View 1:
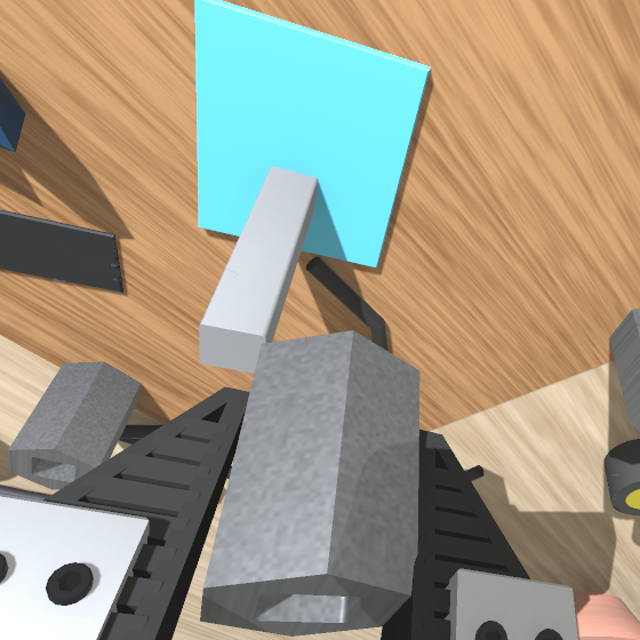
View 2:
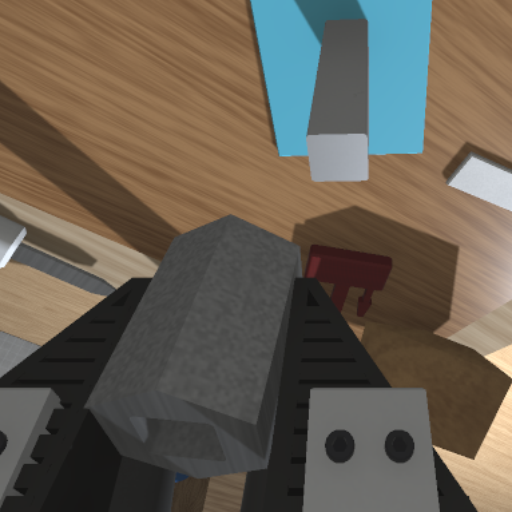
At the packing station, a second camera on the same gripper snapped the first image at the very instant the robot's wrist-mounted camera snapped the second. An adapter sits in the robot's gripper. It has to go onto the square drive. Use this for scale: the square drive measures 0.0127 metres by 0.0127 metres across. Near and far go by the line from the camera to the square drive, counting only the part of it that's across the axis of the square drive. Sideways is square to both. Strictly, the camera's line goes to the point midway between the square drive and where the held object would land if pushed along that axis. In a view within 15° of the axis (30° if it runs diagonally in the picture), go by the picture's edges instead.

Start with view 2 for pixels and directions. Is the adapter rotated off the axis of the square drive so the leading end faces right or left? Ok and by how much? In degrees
Right, 4°

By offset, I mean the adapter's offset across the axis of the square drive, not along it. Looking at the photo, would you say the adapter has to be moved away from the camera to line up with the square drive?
No

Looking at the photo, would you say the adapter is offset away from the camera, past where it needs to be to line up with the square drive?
Yes

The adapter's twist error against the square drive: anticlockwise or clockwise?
The twist error is clockwise.

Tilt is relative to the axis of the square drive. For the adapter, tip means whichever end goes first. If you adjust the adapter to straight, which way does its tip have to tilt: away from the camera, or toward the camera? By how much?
Toward the camera, 2 degrees

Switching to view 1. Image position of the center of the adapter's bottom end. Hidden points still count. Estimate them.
(335, 381)

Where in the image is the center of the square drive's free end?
(232, 350)

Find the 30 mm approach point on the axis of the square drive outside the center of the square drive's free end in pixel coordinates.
(181, 484)

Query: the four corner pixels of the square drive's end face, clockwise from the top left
(198, 323), (266, 336), (262, 374), (199, 363)

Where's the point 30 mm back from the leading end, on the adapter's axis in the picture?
(313, 556)

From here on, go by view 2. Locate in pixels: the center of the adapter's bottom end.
(242, 265)

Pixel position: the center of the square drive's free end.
(338, 158)

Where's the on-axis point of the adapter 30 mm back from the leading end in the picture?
(194, 398)

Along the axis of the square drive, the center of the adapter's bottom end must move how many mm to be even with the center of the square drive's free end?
15.5 mm

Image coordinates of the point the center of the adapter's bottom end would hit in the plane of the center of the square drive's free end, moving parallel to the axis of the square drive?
(254, 215)

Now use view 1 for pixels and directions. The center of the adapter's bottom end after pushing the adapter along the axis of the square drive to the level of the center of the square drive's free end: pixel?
(348, 318)
